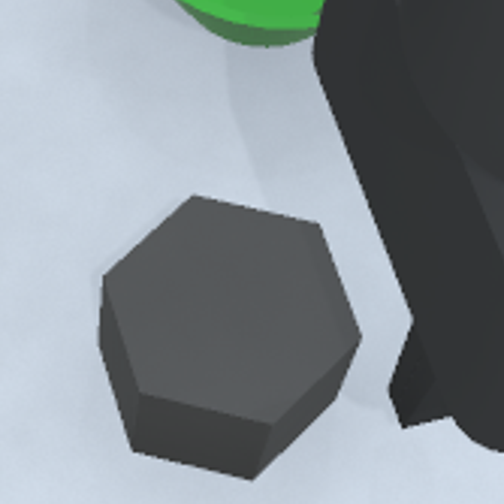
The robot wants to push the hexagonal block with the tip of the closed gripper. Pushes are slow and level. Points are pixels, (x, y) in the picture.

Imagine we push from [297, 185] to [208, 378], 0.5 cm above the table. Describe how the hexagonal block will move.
It slides along with almost no turn.
